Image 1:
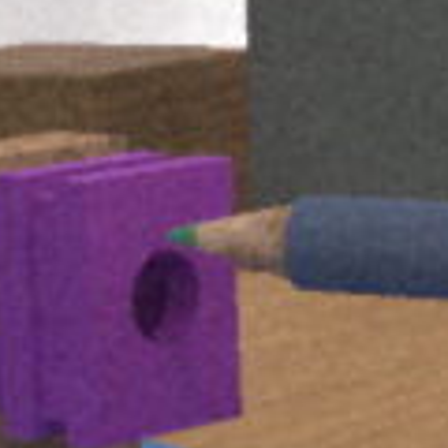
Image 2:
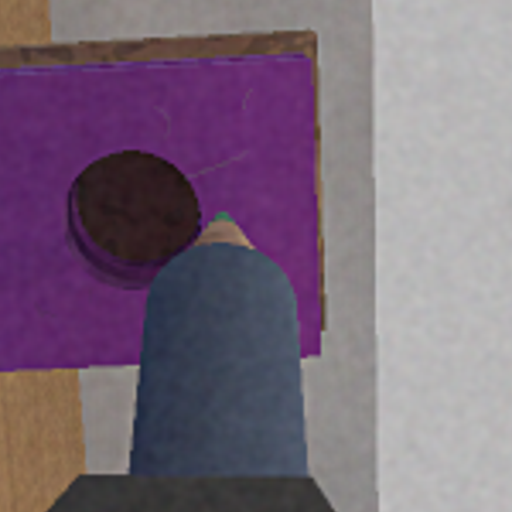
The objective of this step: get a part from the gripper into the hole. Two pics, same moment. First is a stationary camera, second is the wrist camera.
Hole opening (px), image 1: (165, 297)
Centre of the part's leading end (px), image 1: (169, 235)
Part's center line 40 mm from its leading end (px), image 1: (383, 247)
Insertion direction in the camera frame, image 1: [-0.67, -0.08, 0.74]
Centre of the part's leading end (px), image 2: (222, 218)
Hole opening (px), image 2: (131, 221)
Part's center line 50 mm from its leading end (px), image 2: (219, 426)
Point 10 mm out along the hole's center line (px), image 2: (127, 232)
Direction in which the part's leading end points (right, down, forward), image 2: [0.03, -0.51, 0.86]
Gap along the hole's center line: 1.5 mm
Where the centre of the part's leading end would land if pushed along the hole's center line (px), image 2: (222, 216)
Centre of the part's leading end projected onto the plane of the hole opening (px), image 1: (163, 234)

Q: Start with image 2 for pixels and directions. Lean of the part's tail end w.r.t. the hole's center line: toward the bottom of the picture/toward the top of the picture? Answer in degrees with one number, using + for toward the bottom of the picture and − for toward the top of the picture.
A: 15

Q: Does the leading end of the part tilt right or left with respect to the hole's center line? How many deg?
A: Right, 1°

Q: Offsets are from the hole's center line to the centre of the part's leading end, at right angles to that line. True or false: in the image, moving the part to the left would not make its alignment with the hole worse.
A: True

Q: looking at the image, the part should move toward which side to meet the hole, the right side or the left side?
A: the left side

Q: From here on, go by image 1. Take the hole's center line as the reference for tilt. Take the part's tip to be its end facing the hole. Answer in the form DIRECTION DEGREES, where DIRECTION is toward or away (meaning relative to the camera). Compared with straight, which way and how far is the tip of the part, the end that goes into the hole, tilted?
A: toward 15

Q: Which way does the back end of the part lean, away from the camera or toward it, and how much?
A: Away from the camera, 15 degrees.
